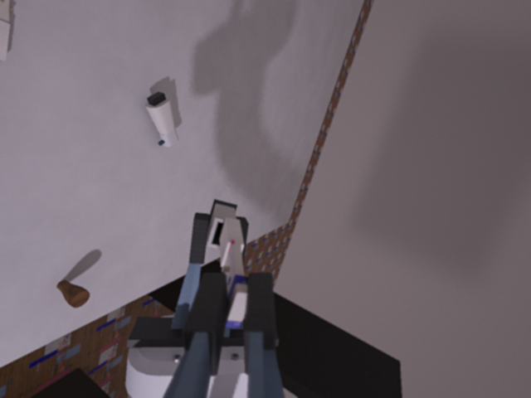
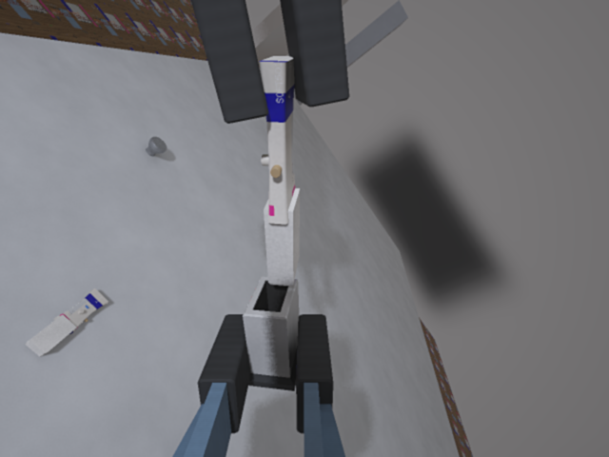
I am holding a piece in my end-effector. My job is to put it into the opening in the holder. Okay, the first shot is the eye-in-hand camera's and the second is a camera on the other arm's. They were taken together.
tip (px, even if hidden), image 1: (229,228)
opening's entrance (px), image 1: (221,234)
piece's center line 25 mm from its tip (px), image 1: (232,255)
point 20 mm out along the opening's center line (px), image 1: (221,251)
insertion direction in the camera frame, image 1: [-0.16, -0.30, 0.94]
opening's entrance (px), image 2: (272,295)
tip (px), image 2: (284,271)
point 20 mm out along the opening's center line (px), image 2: (267,236)
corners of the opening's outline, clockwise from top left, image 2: (265,280), (289,282), (279,311), (253,309)
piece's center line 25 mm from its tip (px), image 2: (282,200)
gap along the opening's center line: 4.1 mm
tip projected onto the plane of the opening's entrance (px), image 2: (285,282)
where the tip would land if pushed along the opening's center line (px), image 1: (229,225)
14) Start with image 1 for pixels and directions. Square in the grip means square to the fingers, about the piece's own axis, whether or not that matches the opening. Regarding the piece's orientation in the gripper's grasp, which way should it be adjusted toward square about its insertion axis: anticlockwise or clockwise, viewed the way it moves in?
Anticlockwise
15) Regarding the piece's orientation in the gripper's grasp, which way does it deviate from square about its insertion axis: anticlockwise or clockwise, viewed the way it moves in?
Clockwise
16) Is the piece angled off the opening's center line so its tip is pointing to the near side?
yes
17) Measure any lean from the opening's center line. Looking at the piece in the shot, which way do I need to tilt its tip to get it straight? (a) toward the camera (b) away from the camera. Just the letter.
b
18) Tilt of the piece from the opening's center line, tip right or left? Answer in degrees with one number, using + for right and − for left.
-1
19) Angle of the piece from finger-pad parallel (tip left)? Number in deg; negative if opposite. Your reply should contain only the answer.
9
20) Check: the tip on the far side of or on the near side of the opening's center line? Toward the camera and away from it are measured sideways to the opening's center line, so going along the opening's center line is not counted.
near side
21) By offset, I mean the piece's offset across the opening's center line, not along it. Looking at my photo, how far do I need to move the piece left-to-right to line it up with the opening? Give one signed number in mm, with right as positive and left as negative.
-4.5 mm
